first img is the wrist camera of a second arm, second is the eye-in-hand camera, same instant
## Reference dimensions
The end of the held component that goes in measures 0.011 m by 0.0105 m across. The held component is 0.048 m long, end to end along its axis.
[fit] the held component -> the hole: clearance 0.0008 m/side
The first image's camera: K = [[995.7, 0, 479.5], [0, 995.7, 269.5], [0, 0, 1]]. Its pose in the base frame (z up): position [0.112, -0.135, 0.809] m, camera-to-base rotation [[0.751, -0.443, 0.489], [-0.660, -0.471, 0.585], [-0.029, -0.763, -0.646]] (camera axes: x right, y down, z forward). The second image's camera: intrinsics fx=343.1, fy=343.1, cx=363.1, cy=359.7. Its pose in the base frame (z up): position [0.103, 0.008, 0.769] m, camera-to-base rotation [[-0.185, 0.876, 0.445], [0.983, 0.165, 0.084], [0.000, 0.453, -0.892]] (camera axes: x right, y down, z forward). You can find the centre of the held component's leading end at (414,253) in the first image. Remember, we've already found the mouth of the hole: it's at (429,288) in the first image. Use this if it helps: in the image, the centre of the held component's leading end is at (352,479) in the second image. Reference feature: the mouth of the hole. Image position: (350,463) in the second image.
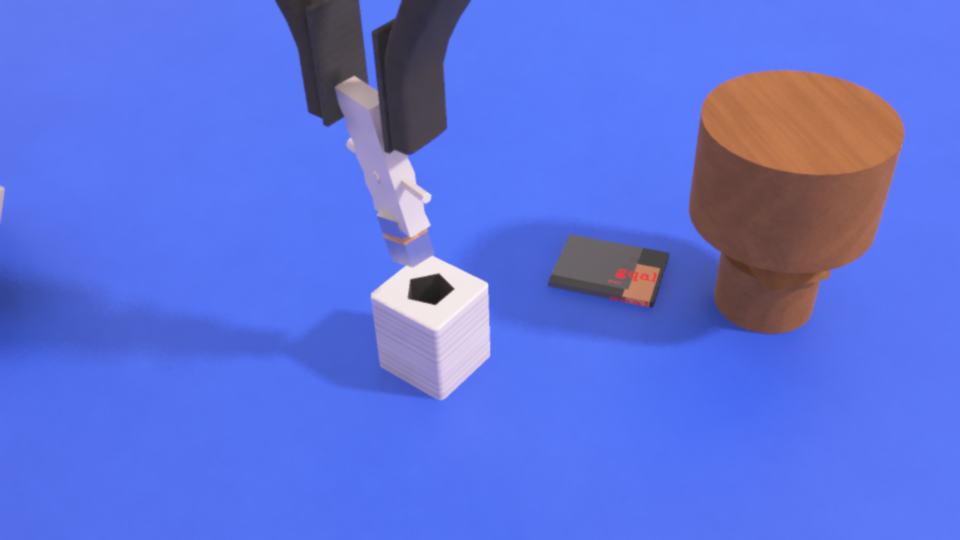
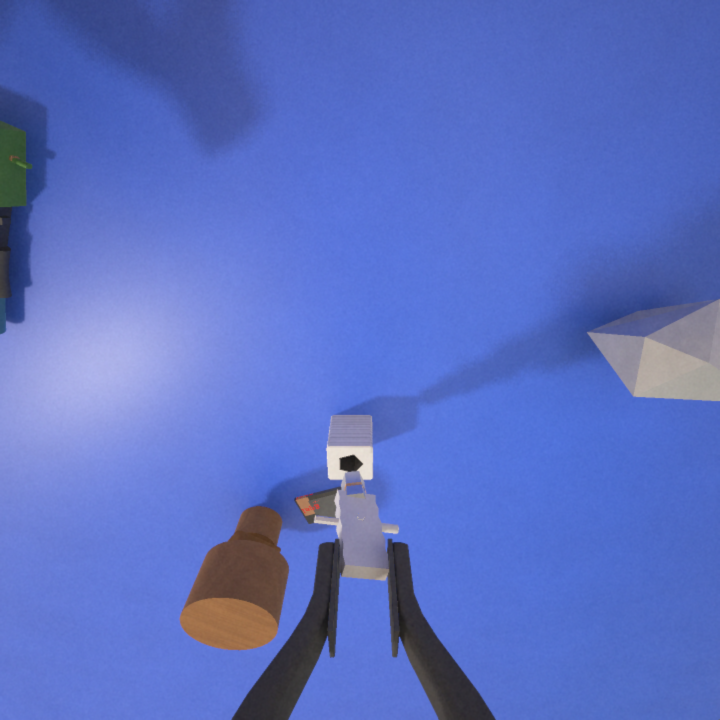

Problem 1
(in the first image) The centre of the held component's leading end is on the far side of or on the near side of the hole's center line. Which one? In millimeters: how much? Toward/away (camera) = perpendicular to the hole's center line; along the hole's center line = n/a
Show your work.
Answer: The first image: leading end at (414,253), hole at (429,288)
The second image: leading end at (352,479), hole at (350,463)
Let g be the gap along the axis, d the offset away from the first image's camera, and s the offset to the right in the first image
s ≈ -3.2 mm
In the first image it looks 9.2 mm out along the axis: 0.75 g + 0.66 d + 0.01 s = 9.2
In the second image it looks 1.4 mm across the axis (right is positive): 0.73 d - 0.68 s = 1.4
Solving: g = 13.2 mm, d = -1.1 mm
Final answer: 1.1 mm to the near side
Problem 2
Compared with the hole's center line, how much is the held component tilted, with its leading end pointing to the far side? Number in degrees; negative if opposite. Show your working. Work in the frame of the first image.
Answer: Leading end at (414,253)
30 mm back along its center line: (382,157)
If it were straight, that would be at (404,154)
The difference has a component of 0.0 px to the near side
At about 2.38 px/mm, that's 0.0 / 2.38 = 0.0 mm
Its back end leans asin(0.0 / 30) = 0° that way
Final answer: 0
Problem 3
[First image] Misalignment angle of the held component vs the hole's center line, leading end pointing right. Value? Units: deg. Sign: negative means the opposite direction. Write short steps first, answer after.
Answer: Leading end at (414,253)
30 mm back along its center line: (382,157)
If it were straight, that would be at (404,154)
The difference has a component of 22.4 px left
At about 4.3 px/mm, that's 22.4 / 4.3 = 5.2 mm
Its back end leans asin(5.2 / 30) = 10° that way, so its leading end points right
Final answer: 10
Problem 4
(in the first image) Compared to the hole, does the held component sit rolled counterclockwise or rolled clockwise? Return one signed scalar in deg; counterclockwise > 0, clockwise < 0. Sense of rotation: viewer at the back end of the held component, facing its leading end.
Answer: -16
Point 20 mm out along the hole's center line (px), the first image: (424,228)
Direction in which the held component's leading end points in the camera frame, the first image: [0.20, 0.74, 0.65]
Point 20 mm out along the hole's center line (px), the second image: (348,495)
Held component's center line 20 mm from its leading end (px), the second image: (356,511)
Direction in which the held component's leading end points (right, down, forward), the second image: [-0.12, -0.34, 0.93]
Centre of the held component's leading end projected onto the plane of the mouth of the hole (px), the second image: (353,459)
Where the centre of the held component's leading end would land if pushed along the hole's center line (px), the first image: (417,292)
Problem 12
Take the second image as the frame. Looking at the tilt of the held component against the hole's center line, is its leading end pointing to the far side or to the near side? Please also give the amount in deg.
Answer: 7 degrees to the far side
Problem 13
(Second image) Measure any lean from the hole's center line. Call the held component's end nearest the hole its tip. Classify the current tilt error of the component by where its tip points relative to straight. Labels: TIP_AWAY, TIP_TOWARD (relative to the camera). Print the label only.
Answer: TIP_AWAY
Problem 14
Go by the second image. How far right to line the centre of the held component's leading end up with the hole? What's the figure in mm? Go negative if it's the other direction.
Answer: -1.4
